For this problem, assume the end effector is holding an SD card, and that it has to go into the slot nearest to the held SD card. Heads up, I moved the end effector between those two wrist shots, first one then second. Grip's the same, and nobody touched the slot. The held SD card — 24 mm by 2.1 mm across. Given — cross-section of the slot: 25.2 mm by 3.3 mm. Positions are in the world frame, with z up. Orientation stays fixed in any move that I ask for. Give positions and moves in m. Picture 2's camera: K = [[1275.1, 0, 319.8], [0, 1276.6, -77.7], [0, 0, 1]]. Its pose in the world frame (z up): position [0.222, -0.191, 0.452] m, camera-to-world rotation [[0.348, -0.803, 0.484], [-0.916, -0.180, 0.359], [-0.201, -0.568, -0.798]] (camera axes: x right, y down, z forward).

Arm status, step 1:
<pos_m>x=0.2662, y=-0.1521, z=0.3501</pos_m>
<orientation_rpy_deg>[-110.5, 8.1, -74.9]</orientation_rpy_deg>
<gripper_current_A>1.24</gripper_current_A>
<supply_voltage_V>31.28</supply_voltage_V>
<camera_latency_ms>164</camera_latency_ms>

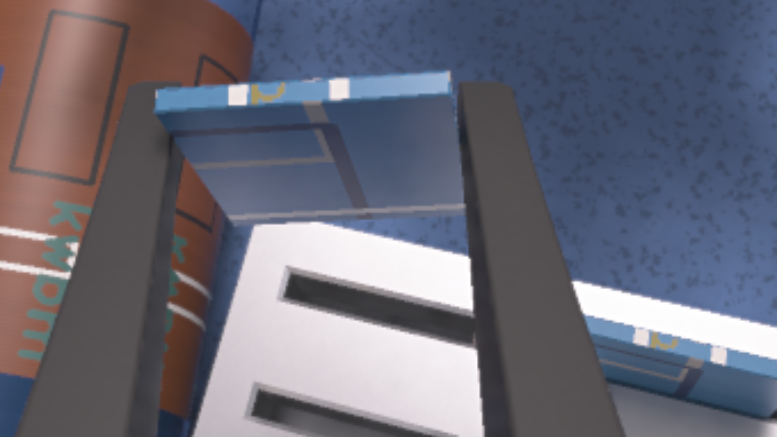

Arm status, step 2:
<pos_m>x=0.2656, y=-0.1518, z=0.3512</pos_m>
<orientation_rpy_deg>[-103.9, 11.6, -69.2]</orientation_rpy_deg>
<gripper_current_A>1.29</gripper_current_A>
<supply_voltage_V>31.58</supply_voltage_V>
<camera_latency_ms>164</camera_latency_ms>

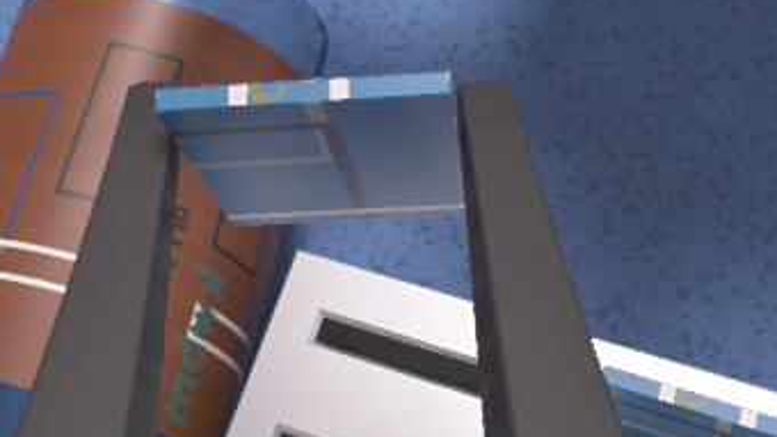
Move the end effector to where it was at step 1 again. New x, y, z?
x=0.2662, y=-0.1521, z=0.3501

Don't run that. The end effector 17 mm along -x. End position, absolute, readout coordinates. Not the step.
x=0.2486, y=-0.1518, z=0.3512

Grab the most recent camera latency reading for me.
164 ms
